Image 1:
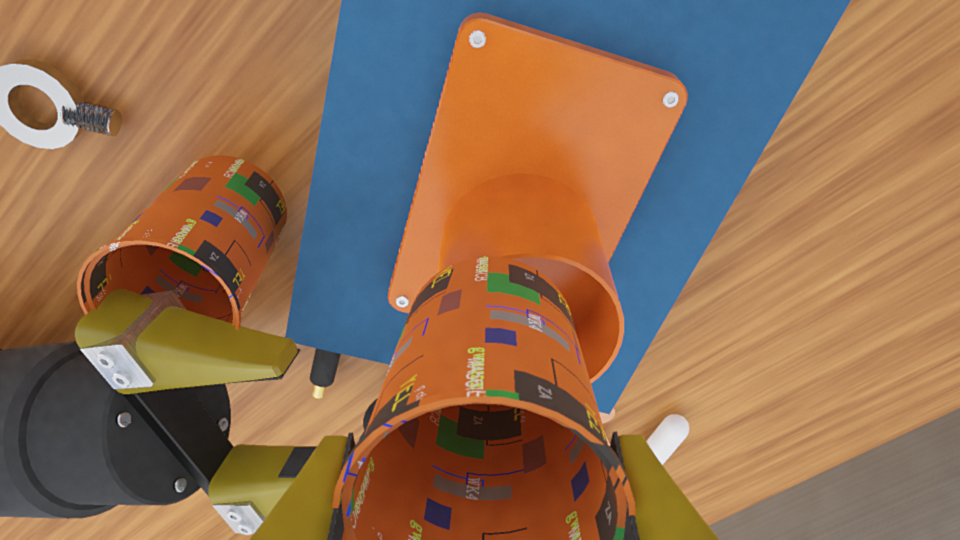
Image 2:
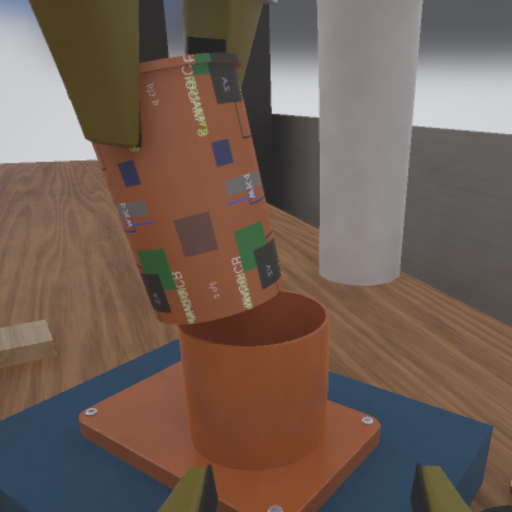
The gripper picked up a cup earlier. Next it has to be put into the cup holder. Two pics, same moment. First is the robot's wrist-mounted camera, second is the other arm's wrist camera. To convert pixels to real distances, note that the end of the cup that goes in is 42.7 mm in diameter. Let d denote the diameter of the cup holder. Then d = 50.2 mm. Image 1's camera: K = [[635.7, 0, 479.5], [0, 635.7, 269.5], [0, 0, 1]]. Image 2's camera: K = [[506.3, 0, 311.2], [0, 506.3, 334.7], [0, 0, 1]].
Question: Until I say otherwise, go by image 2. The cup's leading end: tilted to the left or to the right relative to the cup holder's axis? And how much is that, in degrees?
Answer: Right, 12 degrees
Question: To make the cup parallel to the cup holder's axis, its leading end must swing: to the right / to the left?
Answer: Left
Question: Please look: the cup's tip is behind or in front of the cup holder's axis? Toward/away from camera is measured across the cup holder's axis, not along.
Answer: In front
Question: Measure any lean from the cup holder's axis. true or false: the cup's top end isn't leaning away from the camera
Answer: false
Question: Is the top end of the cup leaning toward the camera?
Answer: No
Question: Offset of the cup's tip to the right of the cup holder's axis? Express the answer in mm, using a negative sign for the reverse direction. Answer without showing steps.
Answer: -11.0
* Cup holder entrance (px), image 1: [527, 334]
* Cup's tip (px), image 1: [489, 335]
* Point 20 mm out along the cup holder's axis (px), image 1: [531, 386]
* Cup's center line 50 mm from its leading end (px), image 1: [485, 459]
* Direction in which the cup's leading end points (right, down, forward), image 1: [0.03, -0.36, 0.93]
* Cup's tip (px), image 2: [220, 297]
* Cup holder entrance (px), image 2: [254, 314]
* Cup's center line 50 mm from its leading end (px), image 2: [173, 138]
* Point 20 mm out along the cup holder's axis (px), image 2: [251, 258]
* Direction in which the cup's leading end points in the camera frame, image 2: [0.20, 0.90, 0.38]
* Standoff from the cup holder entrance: 9.0 mm
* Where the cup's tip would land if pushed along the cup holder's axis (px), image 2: [222, 322]
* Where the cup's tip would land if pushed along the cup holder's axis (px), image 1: [489, 313]
